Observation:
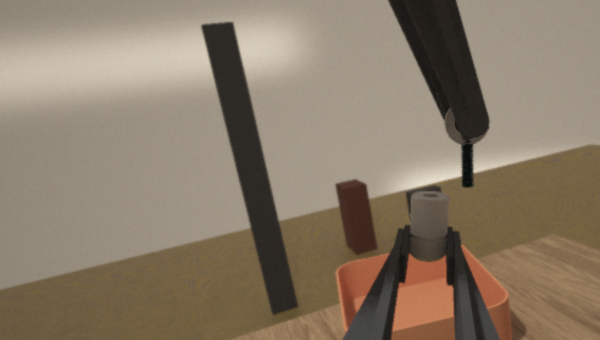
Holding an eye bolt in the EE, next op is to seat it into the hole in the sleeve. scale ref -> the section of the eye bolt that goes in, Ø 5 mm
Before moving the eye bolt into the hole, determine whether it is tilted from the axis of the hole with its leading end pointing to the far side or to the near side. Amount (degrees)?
1 degree to the near side

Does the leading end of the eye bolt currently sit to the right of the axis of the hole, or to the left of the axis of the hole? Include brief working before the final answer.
Leading end at (467, 186), hole at (430, 195)
Gap along the axis ≈ 1.4 mm
Pushed straight in, it lands at (467, 190)
Its miss has a component of 36.6 px right
Scale that way ≈ 2.65 px/mm
Offset = 36.6 / 2.65 = 13.8 mm
Answer: Right

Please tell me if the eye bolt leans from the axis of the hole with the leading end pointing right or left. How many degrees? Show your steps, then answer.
Leading end at (467, 186)
10 mm back along its center line: (467, 161)
If it were straight, that would be at (469, 161)
The difference has a component of 2.2 px left
At about 2.62 px/mm, that's 2.2 / 2.62 = 0.8 mm
Its tail end leans asin(0.8 / 10) = 5° that way, so its leading end points right
Answer: 5 degrees right

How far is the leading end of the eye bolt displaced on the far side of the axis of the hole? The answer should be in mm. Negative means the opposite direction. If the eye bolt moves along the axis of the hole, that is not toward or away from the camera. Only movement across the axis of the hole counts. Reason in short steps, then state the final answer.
Leading end at (467, 186), hole at (430, 195)
Gap along the axis ≈ 1.4 mm
Pushed straight in, it lands at (467, 190)
Its miss has a component of 7.6 px to the far side
Scale that way ≈ 0.62 px/mm
Offset = 7.6 / 0.62 = 12.3 mm
Answer: 12.3

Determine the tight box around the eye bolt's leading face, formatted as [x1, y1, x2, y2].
[461, 185, 473, 187]

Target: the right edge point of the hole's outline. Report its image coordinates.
(438, 195)

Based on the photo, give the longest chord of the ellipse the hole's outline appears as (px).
16

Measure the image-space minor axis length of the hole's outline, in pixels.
4

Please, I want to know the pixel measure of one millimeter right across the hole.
2.7

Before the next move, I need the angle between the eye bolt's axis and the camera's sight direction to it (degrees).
78

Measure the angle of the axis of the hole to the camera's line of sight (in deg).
76

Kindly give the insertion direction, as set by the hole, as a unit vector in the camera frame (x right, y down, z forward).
[-0.04, 0.96, 0.27]

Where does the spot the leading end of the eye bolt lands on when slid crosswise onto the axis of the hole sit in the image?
(430, 191)

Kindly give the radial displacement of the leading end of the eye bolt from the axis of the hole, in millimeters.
18.4
